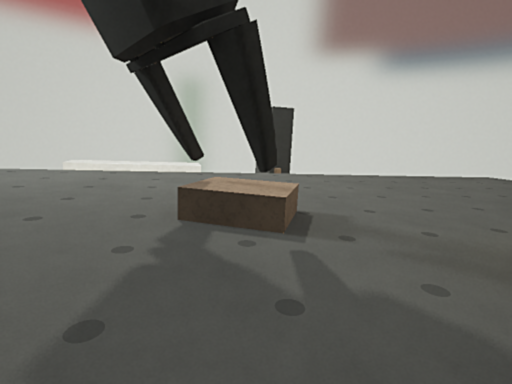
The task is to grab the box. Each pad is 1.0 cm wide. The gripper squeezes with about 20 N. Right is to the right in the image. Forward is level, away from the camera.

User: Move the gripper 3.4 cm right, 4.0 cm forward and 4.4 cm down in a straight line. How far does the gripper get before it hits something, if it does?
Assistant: About 2.1 cm
